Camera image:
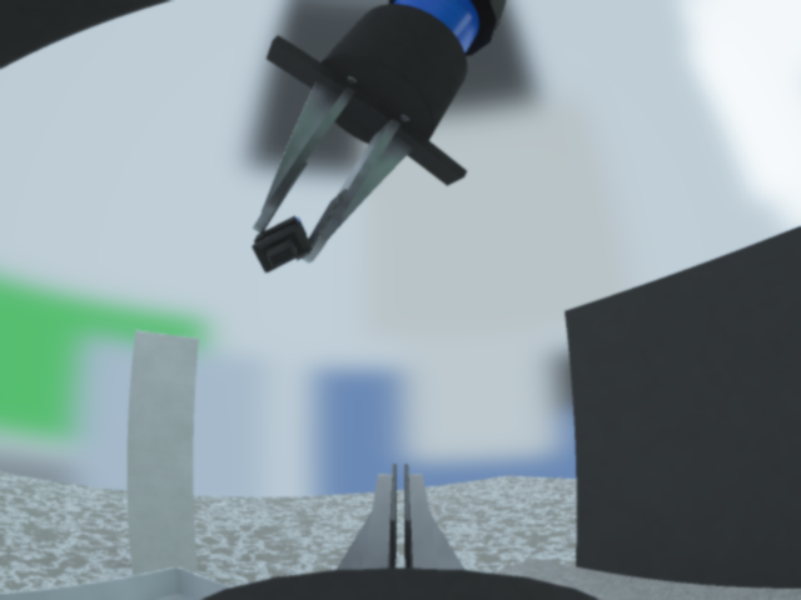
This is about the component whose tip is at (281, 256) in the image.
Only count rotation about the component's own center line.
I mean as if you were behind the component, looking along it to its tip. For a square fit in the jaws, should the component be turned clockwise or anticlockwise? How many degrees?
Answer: clockwise, 31°

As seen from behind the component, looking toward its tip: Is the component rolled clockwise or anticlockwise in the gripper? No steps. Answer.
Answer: anticlockwise

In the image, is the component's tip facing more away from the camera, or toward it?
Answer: toward

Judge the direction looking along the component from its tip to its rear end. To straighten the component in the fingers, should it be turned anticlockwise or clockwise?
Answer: anticlockwise

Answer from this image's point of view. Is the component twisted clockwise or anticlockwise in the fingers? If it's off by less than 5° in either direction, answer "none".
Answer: clockwise
